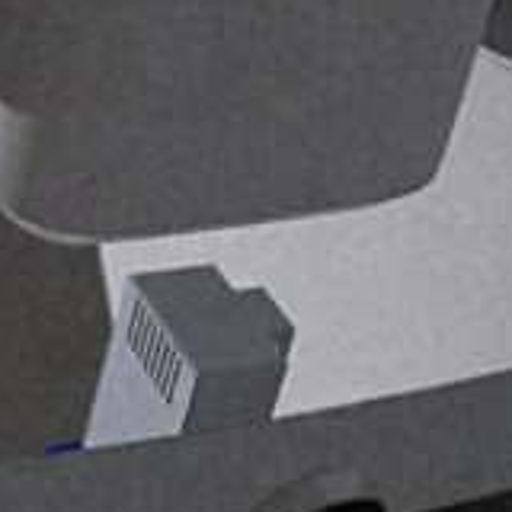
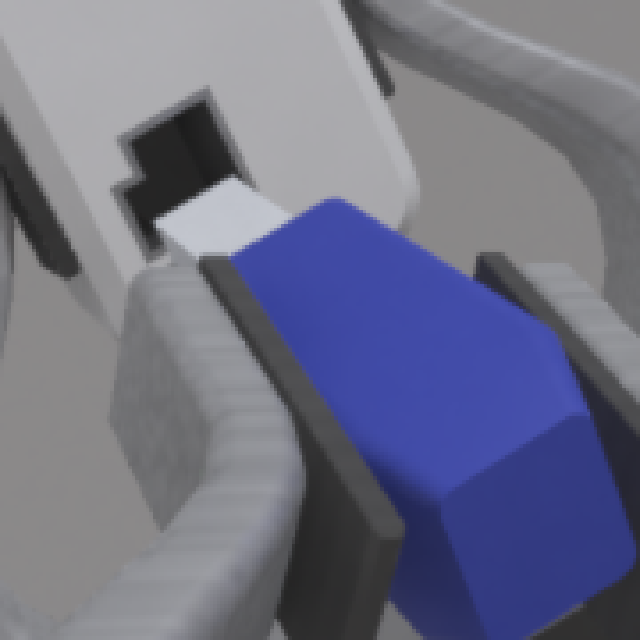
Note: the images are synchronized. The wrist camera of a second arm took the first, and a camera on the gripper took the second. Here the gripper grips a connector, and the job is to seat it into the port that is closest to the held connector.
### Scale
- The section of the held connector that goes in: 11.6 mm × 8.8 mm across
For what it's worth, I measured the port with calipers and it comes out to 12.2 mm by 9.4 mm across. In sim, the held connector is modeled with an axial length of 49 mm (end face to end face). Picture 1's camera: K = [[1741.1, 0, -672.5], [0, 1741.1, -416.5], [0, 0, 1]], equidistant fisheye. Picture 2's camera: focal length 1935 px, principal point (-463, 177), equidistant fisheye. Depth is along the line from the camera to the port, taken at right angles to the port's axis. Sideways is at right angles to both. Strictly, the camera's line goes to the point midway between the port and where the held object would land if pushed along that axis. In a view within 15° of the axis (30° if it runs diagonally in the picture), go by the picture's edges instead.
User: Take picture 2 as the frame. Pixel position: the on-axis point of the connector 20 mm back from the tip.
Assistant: (327, 351)
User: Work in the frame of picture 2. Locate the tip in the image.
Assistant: (224, 266)
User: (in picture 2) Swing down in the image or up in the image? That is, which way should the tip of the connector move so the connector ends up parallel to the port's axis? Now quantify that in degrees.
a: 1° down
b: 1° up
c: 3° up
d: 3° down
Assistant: d
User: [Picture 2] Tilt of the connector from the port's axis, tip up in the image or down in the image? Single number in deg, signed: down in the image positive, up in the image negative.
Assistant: -3
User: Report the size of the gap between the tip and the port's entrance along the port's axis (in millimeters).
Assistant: 15.1 mm
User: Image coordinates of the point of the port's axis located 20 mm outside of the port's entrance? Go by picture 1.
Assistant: (126, 362)
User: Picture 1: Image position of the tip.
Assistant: (206, 315)
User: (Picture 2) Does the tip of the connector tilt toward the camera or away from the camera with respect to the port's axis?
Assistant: Toward
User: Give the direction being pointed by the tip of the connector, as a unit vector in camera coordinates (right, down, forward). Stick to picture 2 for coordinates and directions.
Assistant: [0.01, -0.22, 0.98]
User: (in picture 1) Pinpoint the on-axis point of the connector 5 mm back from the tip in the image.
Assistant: (189, 378)
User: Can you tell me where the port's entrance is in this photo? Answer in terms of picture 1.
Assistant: (201, 104)
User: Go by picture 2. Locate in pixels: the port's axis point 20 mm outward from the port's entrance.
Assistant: (280, 231)
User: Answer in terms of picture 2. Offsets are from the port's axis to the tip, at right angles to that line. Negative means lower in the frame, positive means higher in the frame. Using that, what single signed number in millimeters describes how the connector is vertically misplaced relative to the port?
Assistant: -4.2 mm
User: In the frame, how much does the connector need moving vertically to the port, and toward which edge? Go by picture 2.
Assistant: 4.2 mm, toward the top edge
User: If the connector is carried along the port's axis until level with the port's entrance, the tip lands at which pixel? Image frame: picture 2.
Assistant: (167, 229)
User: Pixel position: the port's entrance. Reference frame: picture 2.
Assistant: (198, 186)
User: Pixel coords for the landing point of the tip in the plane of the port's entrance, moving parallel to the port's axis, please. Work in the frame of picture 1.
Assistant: (268, 115)
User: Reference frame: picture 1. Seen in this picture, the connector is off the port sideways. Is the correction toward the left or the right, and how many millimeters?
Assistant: Toward the left, 4.1 mm
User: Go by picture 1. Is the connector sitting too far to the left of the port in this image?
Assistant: No
